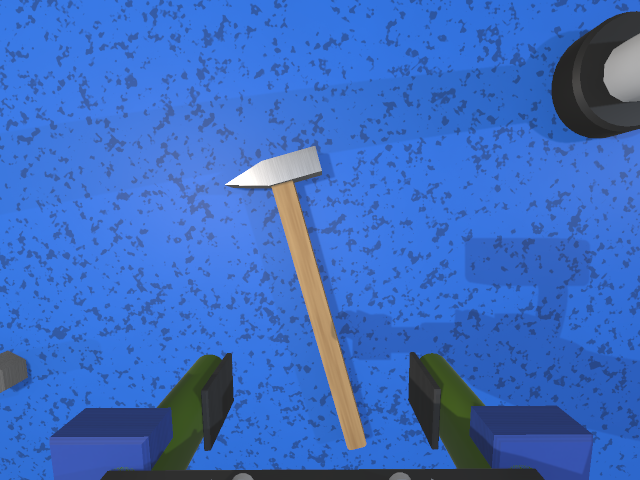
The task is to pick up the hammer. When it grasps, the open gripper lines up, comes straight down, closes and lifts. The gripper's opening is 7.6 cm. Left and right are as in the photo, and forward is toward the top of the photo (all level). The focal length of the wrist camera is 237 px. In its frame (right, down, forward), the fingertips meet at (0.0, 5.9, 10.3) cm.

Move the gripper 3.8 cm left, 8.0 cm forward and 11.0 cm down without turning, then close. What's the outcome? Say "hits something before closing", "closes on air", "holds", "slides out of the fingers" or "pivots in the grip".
holds

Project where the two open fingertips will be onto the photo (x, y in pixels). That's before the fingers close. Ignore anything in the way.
(232, 204) and (320, 204)

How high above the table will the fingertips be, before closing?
1.1 cm

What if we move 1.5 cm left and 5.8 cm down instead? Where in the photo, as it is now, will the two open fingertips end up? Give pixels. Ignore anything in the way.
(242, 319) and (354, 318)

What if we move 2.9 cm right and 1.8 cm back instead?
(301, 414) and (473, 413)
